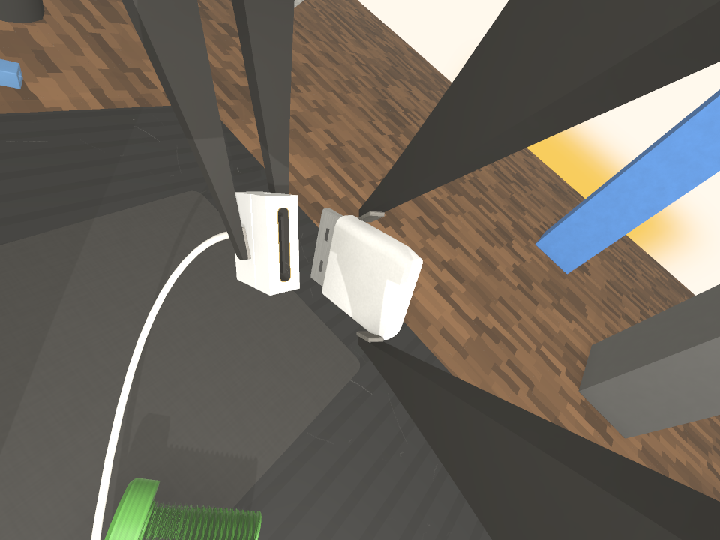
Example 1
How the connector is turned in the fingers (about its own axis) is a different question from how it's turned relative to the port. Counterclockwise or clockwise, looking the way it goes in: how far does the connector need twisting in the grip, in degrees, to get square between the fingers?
clockwise, 13 degrees
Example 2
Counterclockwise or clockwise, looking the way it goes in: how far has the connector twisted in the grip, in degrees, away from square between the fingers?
counterclockwise, 13 degrees
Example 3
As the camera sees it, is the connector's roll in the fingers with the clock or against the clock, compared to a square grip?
against the clock
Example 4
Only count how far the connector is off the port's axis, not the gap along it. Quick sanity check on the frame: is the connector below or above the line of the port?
Above
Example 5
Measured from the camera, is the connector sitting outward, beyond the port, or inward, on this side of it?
Outward
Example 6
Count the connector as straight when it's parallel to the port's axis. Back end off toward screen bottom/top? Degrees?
Toward screen bottom, 15°
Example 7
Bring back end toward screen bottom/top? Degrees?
Toward screen top, 15°
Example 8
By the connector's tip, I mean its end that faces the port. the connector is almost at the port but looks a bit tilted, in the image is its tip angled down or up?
its tip is angled up.
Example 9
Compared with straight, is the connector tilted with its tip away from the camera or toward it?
It's tilted with its tip toward the camera.
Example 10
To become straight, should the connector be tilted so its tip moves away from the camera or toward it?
It should be tilted so its tip moves away from the camera.
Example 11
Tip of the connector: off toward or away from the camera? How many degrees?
Toward, 7°
